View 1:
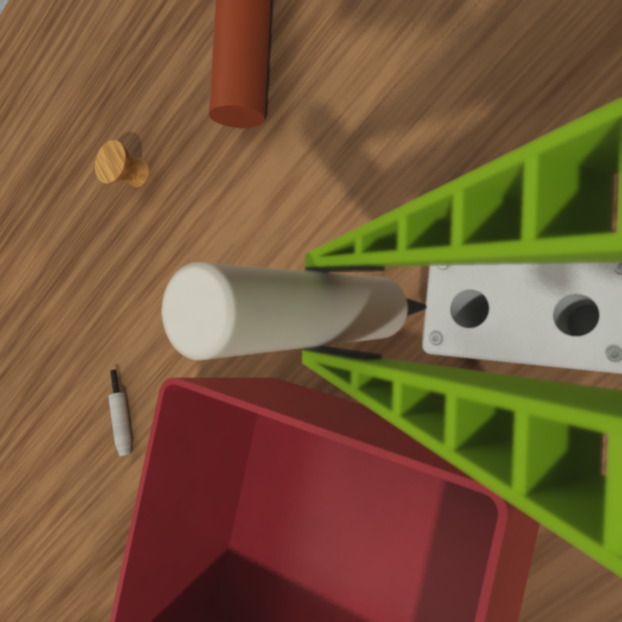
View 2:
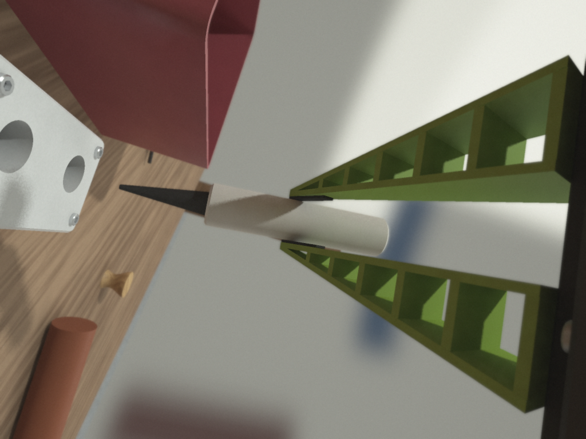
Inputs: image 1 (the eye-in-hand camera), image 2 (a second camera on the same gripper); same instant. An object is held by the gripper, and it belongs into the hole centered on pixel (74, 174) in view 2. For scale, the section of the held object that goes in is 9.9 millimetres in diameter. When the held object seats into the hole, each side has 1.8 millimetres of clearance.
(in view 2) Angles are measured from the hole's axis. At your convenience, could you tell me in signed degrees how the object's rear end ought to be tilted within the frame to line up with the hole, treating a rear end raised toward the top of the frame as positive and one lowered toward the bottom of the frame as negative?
-6°
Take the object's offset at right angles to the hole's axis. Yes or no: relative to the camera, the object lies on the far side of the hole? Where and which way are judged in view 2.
Yes
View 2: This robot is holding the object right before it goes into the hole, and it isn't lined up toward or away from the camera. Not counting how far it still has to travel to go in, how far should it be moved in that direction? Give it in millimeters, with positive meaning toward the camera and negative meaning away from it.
+12.1 mm
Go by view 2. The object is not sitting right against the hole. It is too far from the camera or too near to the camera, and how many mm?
Too far from the camera, by 12.1 mm.
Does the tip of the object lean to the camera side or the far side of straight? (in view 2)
It leans to the camera side, by 2°.
